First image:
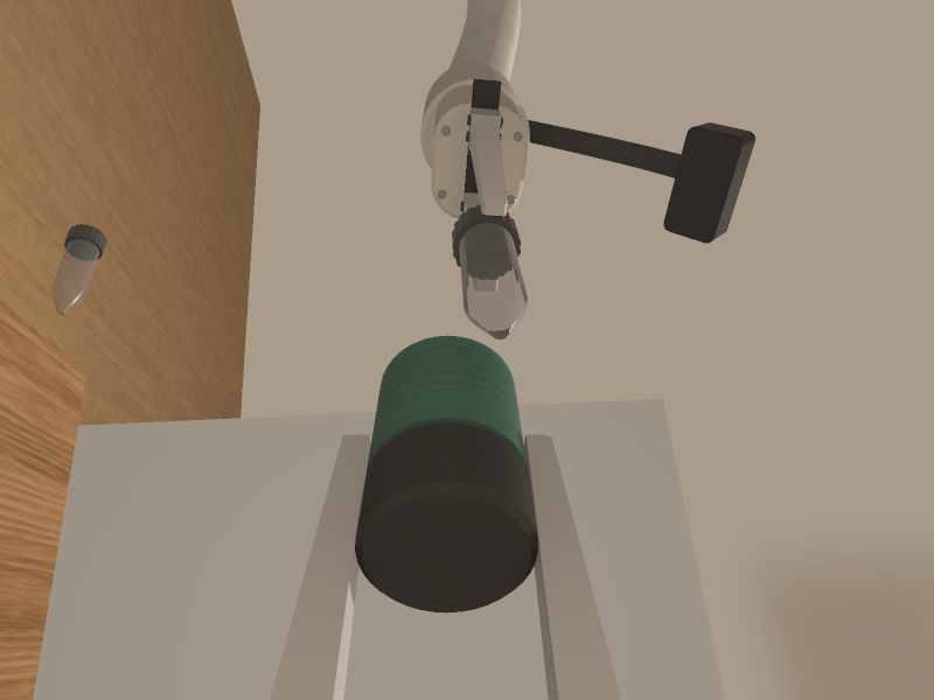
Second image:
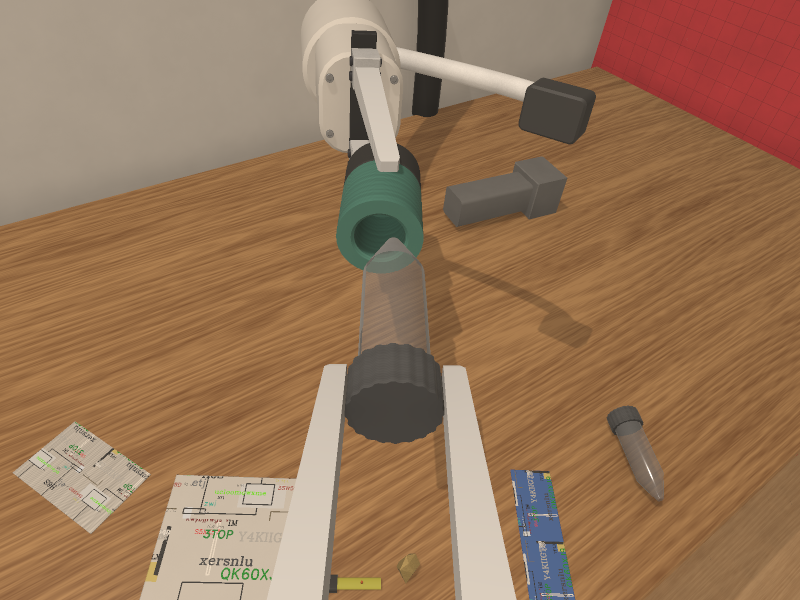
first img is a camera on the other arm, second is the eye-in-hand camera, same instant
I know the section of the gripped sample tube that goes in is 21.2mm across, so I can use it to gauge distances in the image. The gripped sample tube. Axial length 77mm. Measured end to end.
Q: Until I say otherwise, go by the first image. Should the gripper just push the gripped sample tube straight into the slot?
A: Not yet. Move the gripped sample tube 16.1 mm left and 3.7 mm farther from the camera. Then guide it straight in.
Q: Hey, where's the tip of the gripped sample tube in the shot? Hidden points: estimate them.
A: (500, 332)
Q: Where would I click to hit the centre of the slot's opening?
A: (447, 394)
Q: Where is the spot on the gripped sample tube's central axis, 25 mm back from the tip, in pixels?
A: (494, 294)
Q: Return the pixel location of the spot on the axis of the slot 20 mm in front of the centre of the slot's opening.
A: (448, 356)
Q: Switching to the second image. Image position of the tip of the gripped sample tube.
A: (393, 243)
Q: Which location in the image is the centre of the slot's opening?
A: (379, 238)
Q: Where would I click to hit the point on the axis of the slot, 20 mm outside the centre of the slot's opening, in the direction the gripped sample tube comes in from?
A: (378, 267)
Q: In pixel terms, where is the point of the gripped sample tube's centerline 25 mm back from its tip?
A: (393, 287)
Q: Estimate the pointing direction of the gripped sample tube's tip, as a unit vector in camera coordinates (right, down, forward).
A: [-0.01, -0.66, 0.75]
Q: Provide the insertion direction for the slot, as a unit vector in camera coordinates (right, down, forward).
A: [0.01, -0.65, 0.76]
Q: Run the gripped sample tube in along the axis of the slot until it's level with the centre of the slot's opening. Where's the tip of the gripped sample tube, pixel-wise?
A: (394, 206)
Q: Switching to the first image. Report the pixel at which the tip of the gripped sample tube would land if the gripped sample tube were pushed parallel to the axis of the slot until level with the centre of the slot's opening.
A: (506, 379)
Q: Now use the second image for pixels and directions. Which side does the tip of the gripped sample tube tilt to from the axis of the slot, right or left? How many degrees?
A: 1° left
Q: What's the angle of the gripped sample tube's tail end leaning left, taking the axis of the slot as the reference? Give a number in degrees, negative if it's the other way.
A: -1
